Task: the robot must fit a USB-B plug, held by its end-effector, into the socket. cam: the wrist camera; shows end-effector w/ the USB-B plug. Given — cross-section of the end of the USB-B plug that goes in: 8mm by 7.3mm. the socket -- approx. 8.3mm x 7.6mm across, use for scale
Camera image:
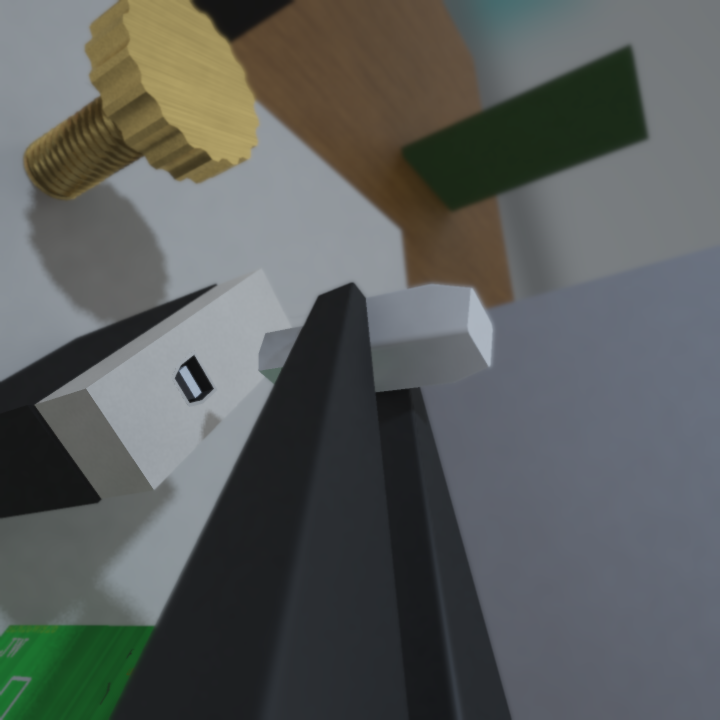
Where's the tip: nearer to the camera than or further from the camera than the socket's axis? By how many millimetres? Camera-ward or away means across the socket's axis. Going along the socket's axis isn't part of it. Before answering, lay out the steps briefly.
Tip at (272, 362), socket at (193, 381)
Gap along the axis ≈ 21.4 mm
Pushed straight in, it lands at (188, 385)
Its miss has a component of 5.6 px nearer to the camera
Scale that way ≈ 3.72 px/mm
Offset = 5.6 / 3.72 = 1.5 mm
Final answer: Nearer, 1.5 mm
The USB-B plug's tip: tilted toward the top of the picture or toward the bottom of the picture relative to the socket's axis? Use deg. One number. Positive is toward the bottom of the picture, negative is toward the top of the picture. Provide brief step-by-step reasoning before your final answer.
Tip at (272, 362)
30 mm back along its center line: (423, 337)
If it were straight, that would be at (421, 320)
The difference has a component of 17.0 px toward the bottom of the picture
At about 6.42 px/mm, that's 17.0 / 6.42 = 2.6 mm
Its rear end leans asin(2.6 / 30) = 5° that way, so its tip points toward the top of the picture
Final answer: -5
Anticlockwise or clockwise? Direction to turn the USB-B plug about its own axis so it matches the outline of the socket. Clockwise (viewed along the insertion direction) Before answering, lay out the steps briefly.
Across its tip, its midline runs from (266, 379) to (277, 345)
Matched to the socket, that would run from (261, 372) to (281, 352)
So it's rolled about 28° anticlockwise
Final answer: Clockwise
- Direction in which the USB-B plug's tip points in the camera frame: [-0.87, 0.13, 0.48]
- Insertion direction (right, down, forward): [-0.85, 0.22, 0.47]
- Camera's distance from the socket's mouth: 11.9 cm
